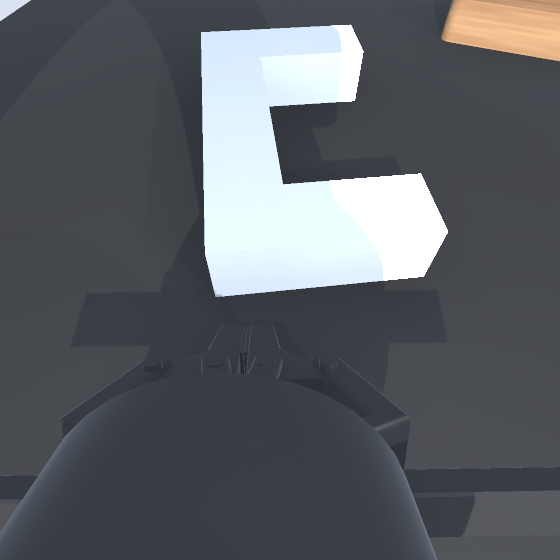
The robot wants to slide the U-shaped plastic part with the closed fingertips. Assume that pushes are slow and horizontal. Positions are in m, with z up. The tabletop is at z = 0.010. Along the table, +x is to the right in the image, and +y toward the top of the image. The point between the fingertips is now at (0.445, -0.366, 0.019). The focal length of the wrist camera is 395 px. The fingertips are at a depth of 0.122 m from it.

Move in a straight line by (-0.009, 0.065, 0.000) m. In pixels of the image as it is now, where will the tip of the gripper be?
(232, 200)

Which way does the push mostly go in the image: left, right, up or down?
up

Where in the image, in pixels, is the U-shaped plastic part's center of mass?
(275, 137)

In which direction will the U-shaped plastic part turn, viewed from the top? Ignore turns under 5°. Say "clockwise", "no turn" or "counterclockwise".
clockwise

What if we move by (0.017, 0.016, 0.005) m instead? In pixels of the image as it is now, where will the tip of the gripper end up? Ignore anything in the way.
(302, 298)

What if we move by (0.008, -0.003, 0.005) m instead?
(273, 355)
